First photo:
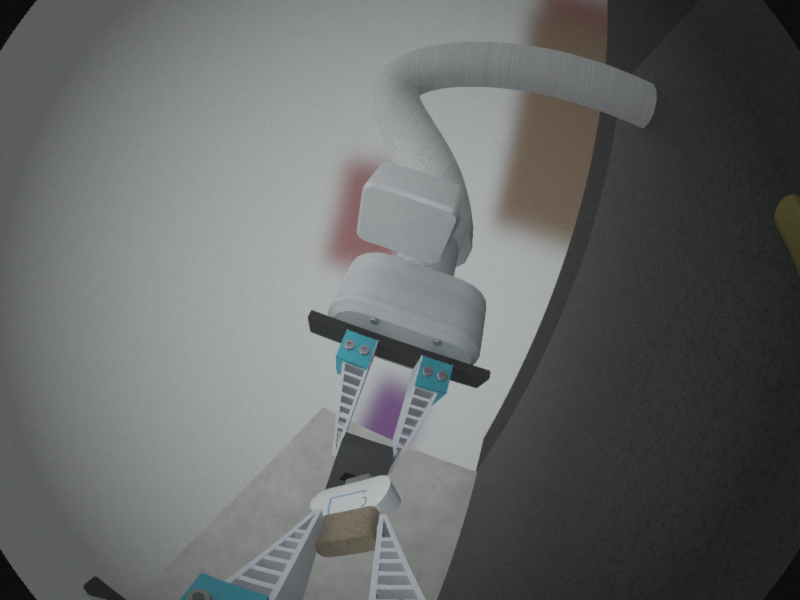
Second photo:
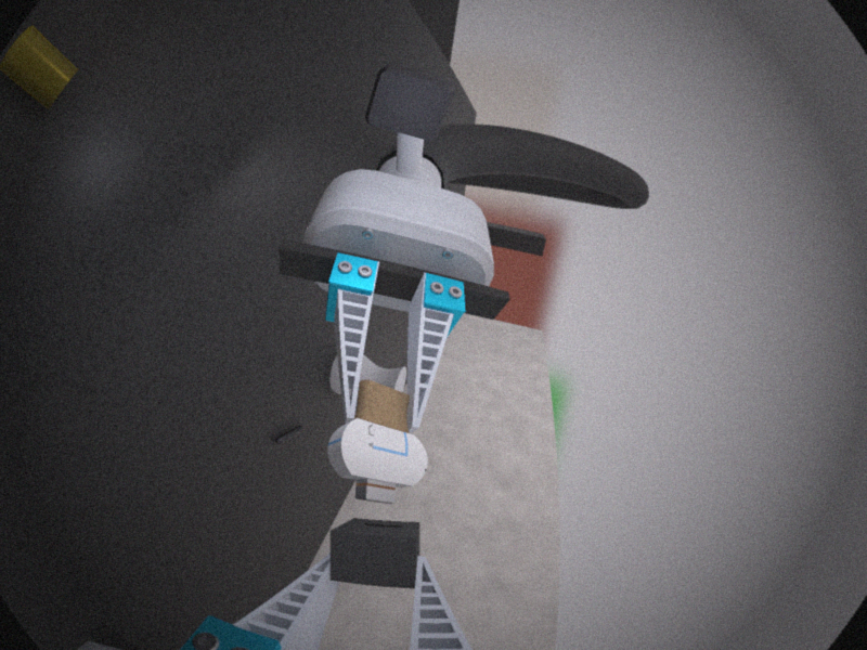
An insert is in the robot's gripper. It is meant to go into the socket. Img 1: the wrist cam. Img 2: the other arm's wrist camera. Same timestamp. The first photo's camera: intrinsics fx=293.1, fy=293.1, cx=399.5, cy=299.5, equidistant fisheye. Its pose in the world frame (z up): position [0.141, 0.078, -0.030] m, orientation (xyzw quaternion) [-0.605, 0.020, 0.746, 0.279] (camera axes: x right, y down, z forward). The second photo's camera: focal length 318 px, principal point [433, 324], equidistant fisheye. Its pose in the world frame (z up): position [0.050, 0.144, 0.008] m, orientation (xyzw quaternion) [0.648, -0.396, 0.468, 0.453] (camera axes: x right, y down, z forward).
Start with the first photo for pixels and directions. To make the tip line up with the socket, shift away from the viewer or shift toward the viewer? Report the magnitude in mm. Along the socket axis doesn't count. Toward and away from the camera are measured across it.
Away, 4.7 mm
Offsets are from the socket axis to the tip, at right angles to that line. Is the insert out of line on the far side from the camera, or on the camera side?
On the camera side, 4.7 mm.
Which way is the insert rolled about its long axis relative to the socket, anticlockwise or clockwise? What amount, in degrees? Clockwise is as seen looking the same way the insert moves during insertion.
Anticlockwise, 41.2 degrees
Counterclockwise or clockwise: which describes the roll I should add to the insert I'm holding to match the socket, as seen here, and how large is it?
Clockwise, 41.2°.
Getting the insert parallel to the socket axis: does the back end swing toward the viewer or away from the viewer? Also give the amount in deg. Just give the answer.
Toward, 12.4 degrees
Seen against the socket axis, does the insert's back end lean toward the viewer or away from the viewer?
Away
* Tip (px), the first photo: [359, 479]
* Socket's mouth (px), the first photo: [355, 480]
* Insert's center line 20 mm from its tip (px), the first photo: [353, 509]
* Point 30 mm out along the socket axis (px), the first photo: [347, 511]
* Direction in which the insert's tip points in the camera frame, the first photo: [0.00, -0.02, 1.00]
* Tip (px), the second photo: [377, 501]
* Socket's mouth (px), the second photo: [383, 525]
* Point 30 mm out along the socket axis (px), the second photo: [385, 438]
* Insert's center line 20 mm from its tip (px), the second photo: [380, 442]
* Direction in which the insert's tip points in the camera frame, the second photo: [0.01, 0.78, -0.62]
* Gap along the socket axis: 8.8 mm
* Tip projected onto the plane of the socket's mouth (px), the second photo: [376, 527]
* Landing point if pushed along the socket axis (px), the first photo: [361, 472]
